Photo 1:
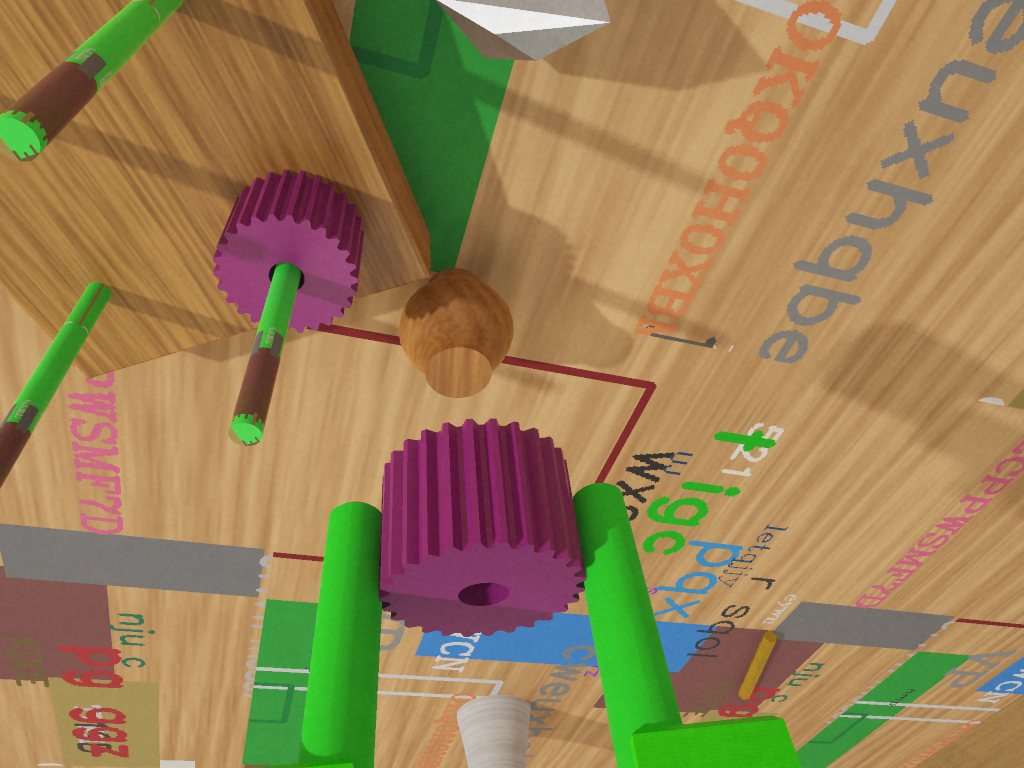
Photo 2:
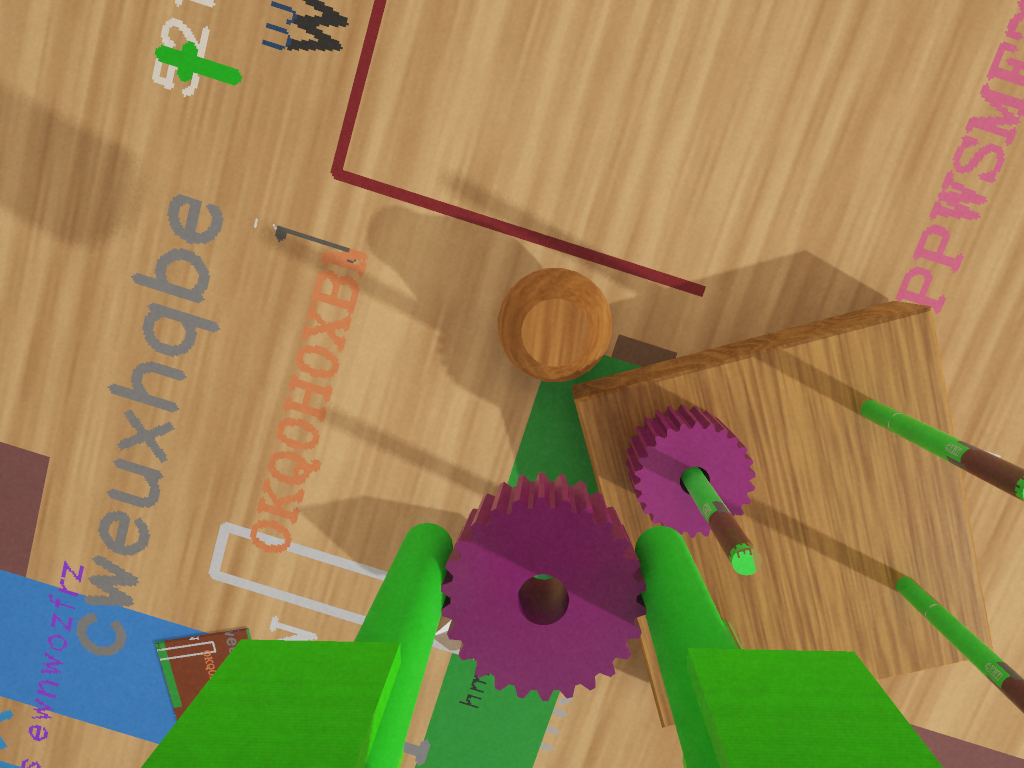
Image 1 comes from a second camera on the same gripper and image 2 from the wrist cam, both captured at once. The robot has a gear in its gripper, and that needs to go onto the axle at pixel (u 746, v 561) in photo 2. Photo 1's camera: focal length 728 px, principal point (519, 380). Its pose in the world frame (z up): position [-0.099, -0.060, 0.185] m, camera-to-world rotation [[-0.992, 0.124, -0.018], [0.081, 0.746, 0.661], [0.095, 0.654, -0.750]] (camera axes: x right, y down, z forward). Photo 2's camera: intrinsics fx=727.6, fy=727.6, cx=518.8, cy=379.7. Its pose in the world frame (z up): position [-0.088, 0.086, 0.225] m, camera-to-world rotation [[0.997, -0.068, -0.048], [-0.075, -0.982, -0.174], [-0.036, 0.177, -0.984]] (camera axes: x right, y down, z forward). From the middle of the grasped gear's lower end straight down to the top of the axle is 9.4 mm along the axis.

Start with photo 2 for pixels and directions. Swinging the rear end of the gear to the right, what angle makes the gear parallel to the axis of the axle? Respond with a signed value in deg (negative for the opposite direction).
-2

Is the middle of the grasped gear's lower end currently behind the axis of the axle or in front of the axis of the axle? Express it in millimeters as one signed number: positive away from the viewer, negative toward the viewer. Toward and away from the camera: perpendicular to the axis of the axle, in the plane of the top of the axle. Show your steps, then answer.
Photo 2: leading end at (543, 558), axle at (746, 561)
Photo 1: leading end at (475, 475), axle at (245, 434)
Let g be the gap along the axis, d the offset away from photo 2's camera, and s the offset to the right in photo 2
s ≈ -35.1 mm
In photo 2 it looks -17.5 mm out along the axis: 0.47 g + 0.85 d + 0.22 s = -17.5
In photo 1 it looks -1.2 mm out along the axis: 0.73 g - 0.51 d + 0.47 s = -1.2
Solving: g = 9.3 mm, d = -16.7 mm
So: -16.7

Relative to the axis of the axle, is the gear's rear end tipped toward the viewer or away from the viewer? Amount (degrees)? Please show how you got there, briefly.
If it were straight, the gear would be seen about 24° from end-on
It's seen about 17° from end-on
Its rear end leans 24 - 17 = 7° toward the viewer, so its leading end points away from the viewer
So: Toward, 7°
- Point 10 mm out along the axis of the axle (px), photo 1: (233, 479)
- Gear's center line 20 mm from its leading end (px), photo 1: (483, 586)
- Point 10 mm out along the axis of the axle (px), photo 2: (762, 585)
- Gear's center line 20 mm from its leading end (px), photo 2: (543, 597)
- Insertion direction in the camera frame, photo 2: [0.04, -0.18, 0.98]
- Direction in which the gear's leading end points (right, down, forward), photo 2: [0.04, -0.05, 1.00]
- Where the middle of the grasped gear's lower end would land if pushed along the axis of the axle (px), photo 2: (543, 537)
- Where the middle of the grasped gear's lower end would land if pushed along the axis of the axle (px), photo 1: (473, 435)

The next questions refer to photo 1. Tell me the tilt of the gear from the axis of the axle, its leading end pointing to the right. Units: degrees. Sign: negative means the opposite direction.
-2
